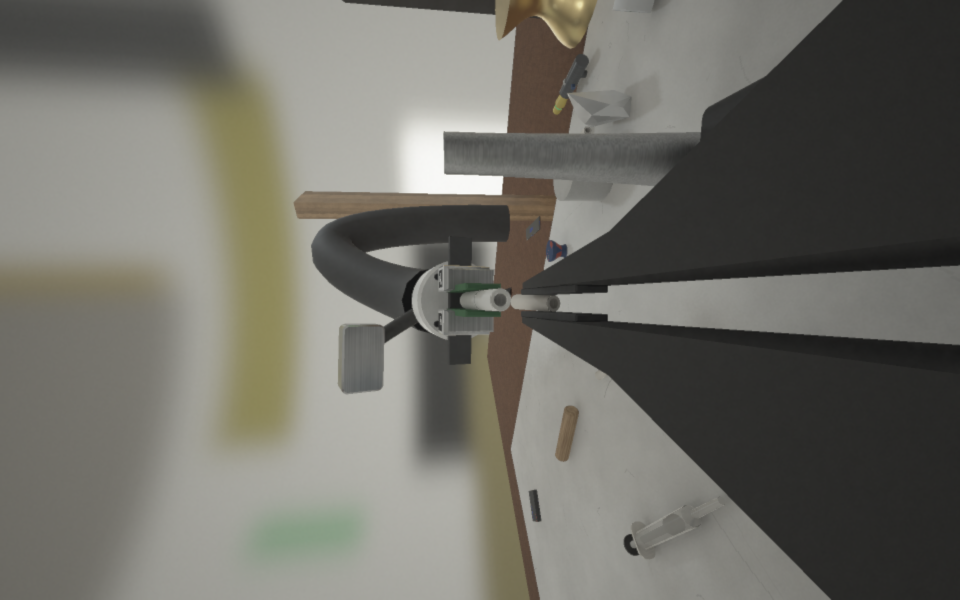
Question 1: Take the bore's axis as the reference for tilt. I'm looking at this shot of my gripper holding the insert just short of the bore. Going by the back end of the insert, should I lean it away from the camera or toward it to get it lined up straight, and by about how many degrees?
Toward the camera, 8°
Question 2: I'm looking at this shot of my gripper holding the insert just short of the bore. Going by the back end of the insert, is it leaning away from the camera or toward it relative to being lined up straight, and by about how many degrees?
Away from the camera, 8°
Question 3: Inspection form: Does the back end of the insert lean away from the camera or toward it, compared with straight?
The back end leans 8° away from the camera.
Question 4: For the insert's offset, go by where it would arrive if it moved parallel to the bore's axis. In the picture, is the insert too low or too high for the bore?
It's too low in the picture.
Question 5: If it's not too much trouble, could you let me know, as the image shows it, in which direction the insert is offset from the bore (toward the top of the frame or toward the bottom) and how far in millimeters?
Toward the bottom of the frame, 1 mm
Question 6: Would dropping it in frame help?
No
